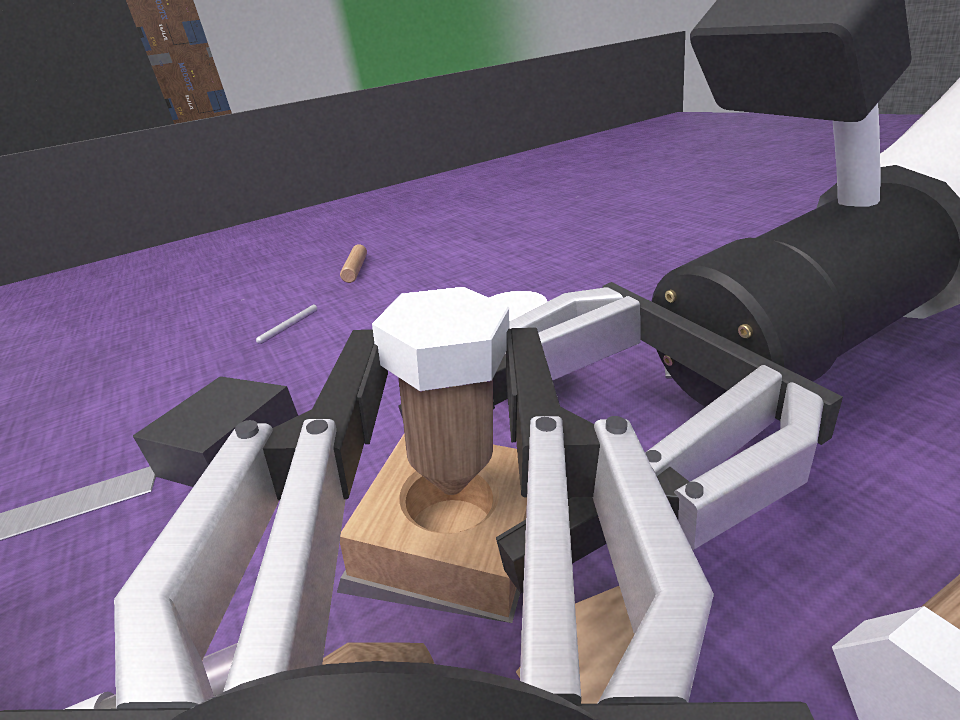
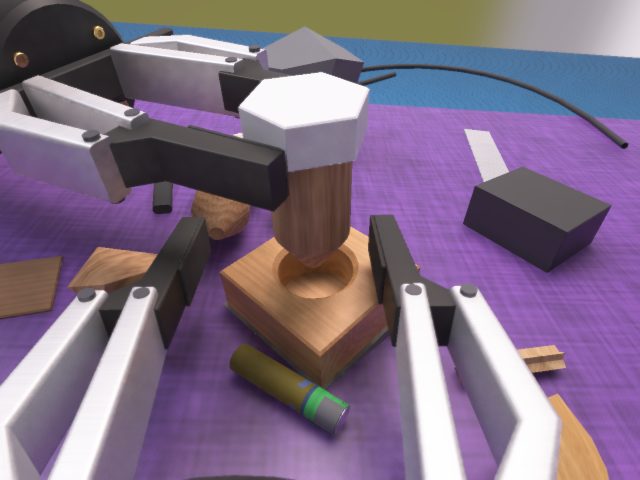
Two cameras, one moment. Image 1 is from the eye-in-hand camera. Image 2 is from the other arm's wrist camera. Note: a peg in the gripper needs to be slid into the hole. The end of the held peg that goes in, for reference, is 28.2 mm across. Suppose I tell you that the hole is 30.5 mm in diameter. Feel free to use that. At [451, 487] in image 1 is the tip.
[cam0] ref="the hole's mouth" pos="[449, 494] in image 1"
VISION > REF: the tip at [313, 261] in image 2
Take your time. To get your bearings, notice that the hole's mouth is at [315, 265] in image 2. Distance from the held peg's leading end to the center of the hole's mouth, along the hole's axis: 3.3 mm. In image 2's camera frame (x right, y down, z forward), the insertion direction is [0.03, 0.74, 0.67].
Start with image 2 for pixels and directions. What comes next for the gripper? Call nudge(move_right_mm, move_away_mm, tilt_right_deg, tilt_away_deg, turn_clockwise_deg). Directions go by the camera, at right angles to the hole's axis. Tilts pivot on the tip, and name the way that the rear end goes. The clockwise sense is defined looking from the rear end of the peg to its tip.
nudge(0.8, 0.8, 0, 0, 0)
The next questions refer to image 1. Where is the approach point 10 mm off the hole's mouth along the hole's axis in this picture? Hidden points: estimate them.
[448, 472]
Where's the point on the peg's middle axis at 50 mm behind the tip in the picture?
[445, 363]
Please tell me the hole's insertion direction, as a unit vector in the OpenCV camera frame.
[0.01, 0.85, 0.53]
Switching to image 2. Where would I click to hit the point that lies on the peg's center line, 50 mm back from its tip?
[307, 147]
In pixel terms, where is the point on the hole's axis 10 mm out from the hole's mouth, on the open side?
[314, 247]
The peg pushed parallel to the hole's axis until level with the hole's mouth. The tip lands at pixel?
[313, 267]
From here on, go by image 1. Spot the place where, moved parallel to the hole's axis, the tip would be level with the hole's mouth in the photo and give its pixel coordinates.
[452, 494]
